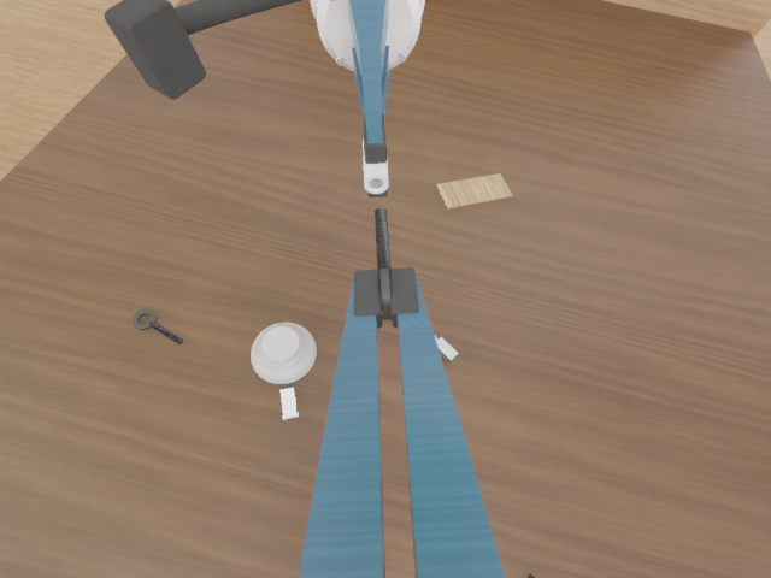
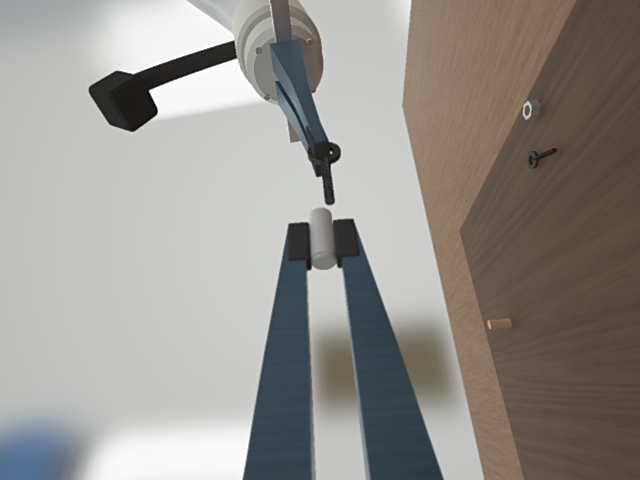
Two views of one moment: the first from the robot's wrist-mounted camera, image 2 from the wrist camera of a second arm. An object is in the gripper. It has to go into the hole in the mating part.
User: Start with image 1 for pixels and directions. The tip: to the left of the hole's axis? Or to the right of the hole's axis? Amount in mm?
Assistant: Right, 1.2 mm
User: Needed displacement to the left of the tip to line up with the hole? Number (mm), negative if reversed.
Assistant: 1.2
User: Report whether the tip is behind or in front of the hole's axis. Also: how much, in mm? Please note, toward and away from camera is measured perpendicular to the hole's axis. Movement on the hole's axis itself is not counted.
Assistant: Behind, 4.9 mm
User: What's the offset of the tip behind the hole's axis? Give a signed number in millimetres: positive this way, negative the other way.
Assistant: 4.9
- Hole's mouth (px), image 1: (376, 184)
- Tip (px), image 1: (380, 211)
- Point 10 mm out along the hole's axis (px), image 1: (377, 203)
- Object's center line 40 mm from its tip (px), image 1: (385, 296)
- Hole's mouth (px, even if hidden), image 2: (320, 215)
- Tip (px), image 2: (330, 201)
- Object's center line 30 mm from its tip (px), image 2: (325, 163)
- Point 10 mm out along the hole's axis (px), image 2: (319, 200)
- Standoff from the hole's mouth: 9.6 mm
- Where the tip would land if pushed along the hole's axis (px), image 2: (331, 216)
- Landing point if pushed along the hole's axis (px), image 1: (379, 193)
